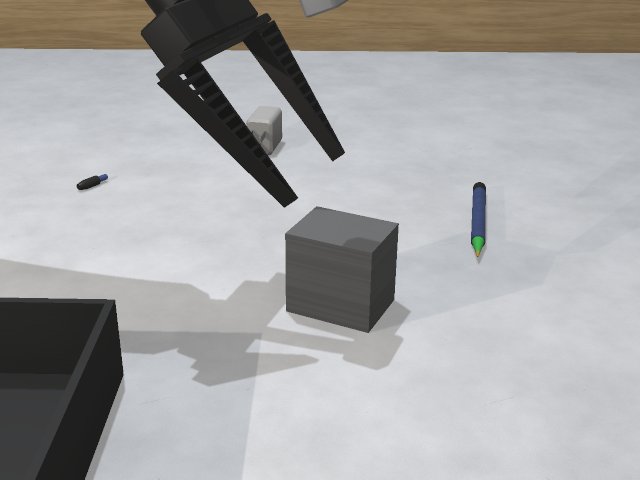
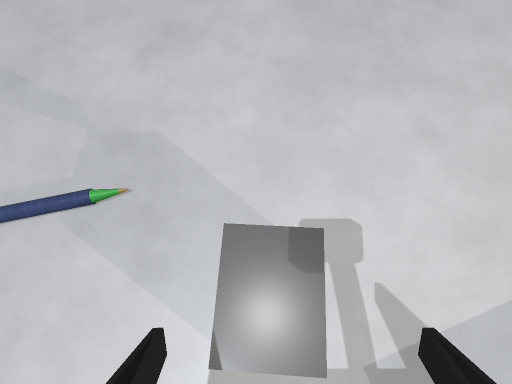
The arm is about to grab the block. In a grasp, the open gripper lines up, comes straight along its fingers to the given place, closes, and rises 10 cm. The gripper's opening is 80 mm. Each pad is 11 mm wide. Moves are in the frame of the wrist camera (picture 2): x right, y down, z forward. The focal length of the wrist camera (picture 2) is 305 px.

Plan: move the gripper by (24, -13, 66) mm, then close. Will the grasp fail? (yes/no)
yes

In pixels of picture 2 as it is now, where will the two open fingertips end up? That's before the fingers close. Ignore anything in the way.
(247, 256) and (399, 255)

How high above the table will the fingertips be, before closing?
40 mm

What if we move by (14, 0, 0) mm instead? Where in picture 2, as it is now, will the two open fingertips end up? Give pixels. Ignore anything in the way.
(208, 341) and (464, 341)

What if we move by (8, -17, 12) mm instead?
(197, 277) and (425, 275)

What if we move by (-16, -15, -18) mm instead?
(84, 316) and (395, 315)
